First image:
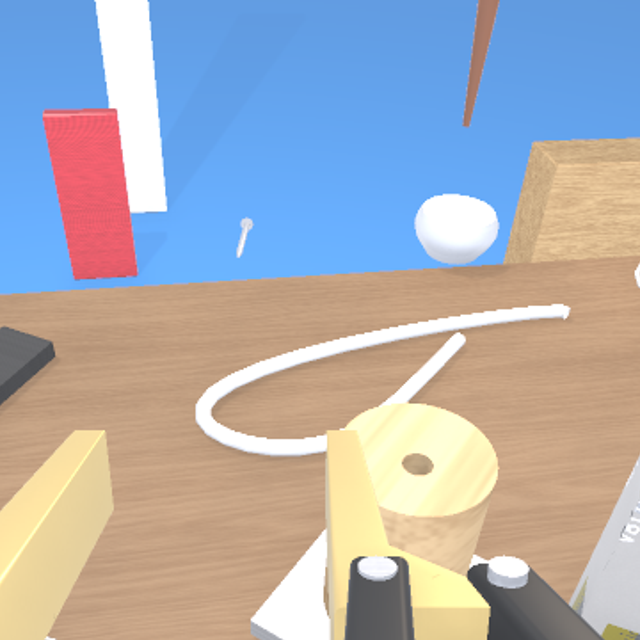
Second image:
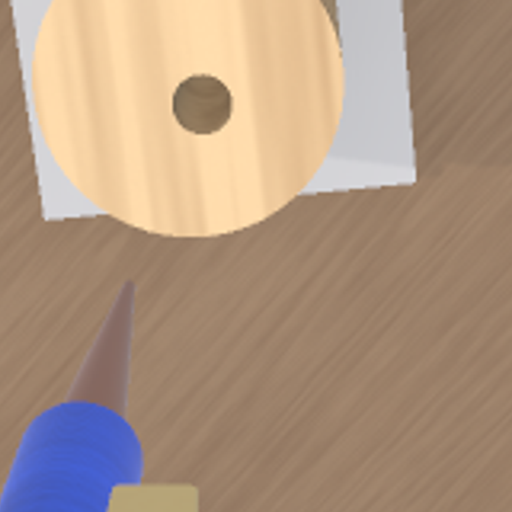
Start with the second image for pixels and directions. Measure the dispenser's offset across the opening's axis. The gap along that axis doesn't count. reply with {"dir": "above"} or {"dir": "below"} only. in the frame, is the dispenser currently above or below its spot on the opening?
{"dir": "below"}

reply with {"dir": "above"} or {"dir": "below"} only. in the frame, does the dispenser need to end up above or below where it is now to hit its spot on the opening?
{"dir": "above"}

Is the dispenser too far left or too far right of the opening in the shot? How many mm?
Left, 4 mm
